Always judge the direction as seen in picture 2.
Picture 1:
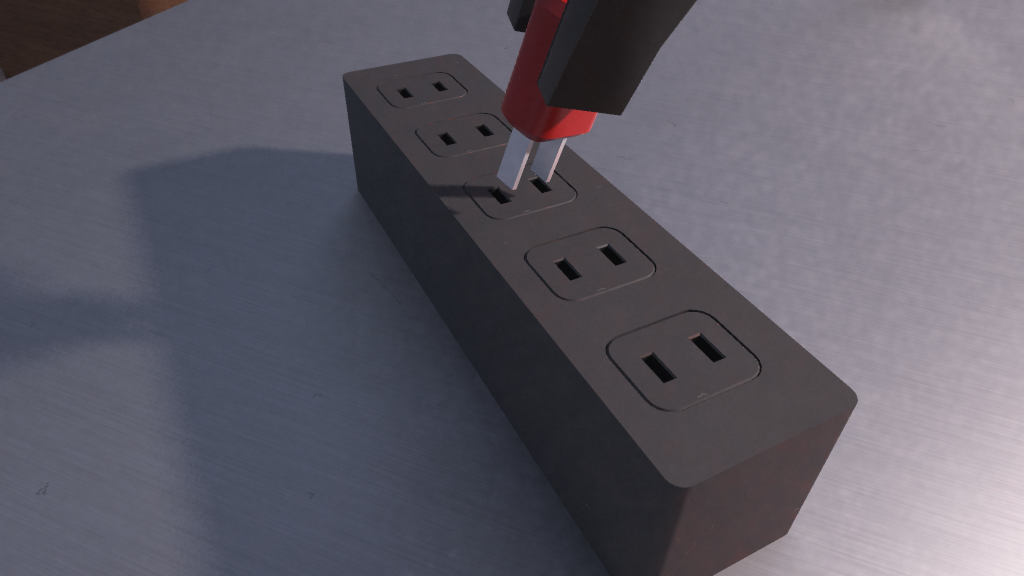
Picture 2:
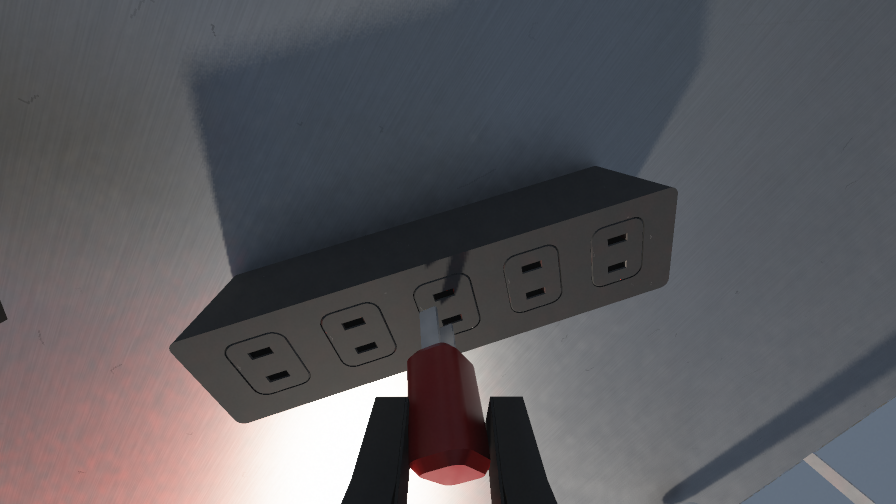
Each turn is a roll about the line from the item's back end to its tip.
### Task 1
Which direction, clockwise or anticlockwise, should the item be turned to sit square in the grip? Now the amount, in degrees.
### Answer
26° clockwise
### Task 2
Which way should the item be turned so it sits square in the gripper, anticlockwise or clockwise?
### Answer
Clockwise
